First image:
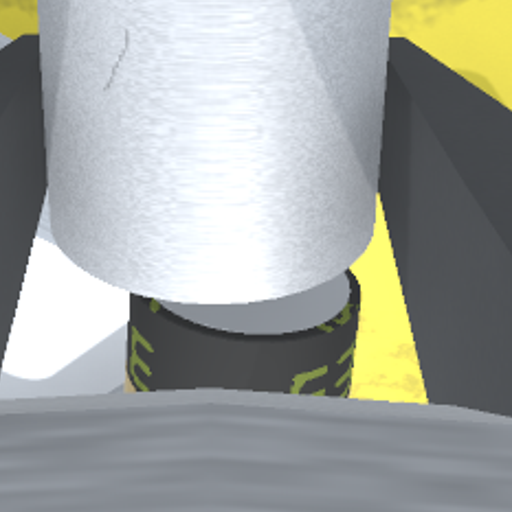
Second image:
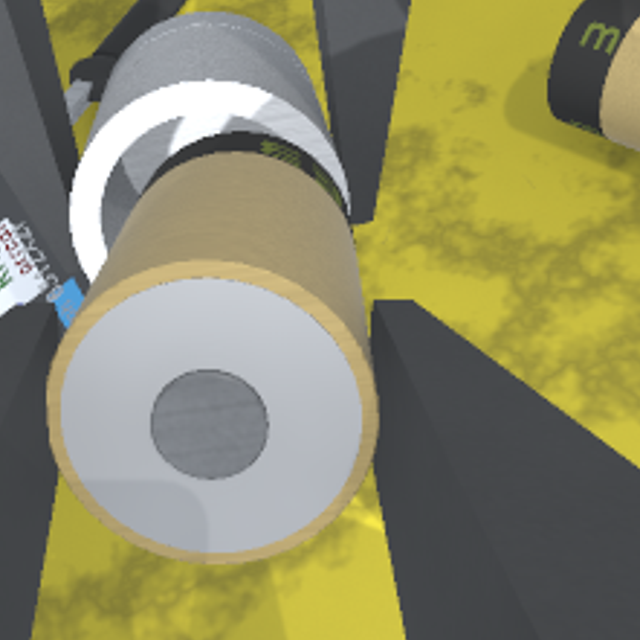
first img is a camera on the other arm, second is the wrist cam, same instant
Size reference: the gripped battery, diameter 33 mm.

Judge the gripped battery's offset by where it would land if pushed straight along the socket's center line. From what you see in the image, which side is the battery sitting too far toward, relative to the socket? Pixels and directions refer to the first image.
The right
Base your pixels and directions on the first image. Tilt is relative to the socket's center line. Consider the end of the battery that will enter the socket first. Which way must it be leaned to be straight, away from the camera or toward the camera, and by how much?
Toward the camera, 6°
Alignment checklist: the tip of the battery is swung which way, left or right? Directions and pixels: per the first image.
right
